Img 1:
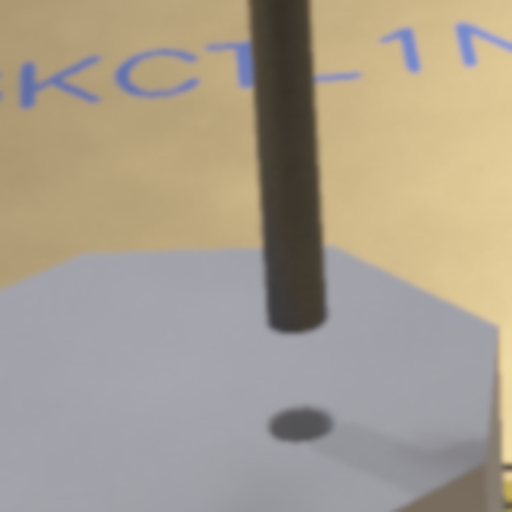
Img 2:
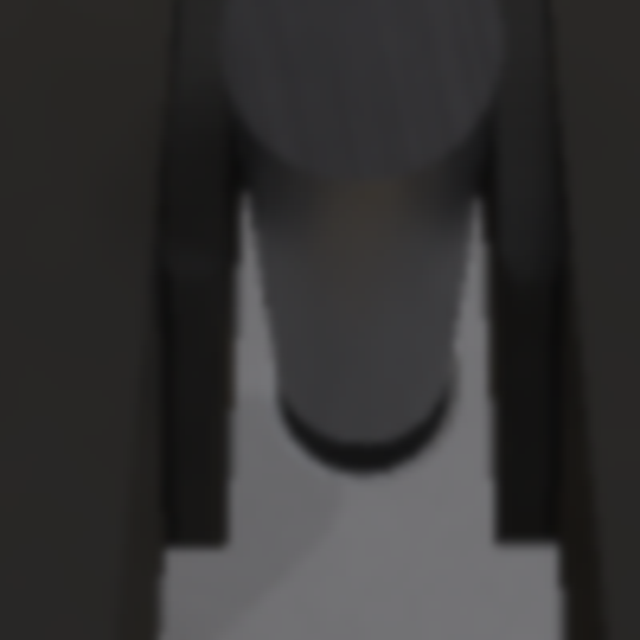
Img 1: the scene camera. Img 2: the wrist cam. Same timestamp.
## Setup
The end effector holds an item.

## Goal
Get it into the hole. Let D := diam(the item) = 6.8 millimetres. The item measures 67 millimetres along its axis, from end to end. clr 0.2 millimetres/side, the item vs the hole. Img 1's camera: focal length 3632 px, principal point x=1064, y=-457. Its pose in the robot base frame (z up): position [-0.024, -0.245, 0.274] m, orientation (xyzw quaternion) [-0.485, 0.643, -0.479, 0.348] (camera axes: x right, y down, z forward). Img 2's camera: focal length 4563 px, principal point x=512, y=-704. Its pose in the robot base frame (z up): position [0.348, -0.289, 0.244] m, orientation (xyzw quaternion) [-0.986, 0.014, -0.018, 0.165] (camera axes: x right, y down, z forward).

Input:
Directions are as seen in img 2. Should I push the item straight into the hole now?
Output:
Yes. It's lined up and straight, so push it straight in.
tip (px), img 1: x=297, y=319
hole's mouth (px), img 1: x=301, y=423
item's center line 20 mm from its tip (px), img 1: x=288, y=159
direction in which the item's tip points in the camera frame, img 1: [-0.01, 0.95, 0.30]
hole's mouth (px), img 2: x=363, y=383
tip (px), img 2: x=363, y=351
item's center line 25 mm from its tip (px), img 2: x=362, y=265
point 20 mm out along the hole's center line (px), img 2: x=363, y=329
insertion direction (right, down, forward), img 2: [-0.03, 0.33, 0.95]
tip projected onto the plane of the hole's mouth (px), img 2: x=363, y=386
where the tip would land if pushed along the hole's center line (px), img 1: x=302, y=423
